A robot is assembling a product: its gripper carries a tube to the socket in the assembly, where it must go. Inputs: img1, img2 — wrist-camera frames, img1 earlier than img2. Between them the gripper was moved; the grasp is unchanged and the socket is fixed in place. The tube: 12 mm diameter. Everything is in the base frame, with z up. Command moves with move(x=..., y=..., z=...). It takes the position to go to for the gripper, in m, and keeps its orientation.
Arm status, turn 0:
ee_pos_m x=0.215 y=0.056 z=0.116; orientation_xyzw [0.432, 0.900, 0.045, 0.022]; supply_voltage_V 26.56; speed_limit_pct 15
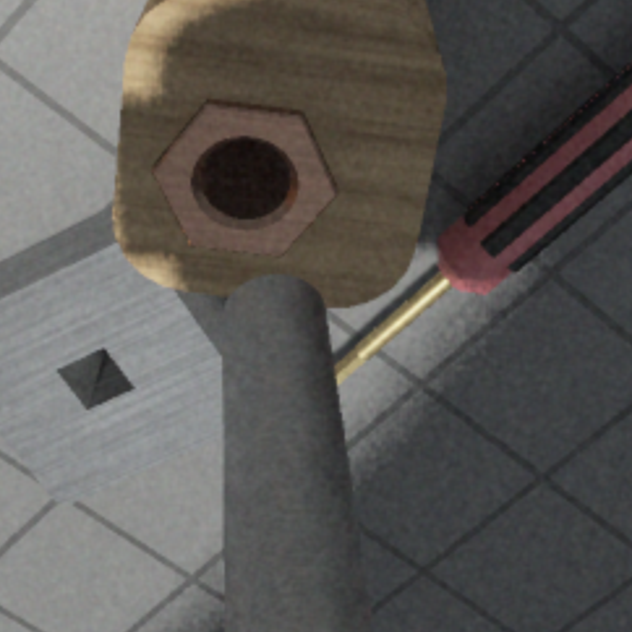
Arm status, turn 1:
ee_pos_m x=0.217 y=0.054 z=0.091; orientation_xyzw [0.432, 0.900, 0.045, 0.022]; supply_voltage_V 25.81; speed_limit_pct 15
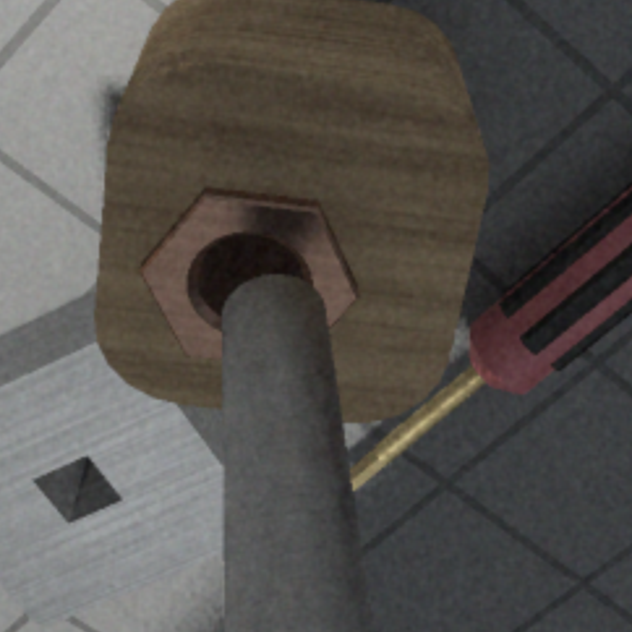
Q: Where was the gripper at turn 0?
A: x=0.215 y=0.056 z=0.116
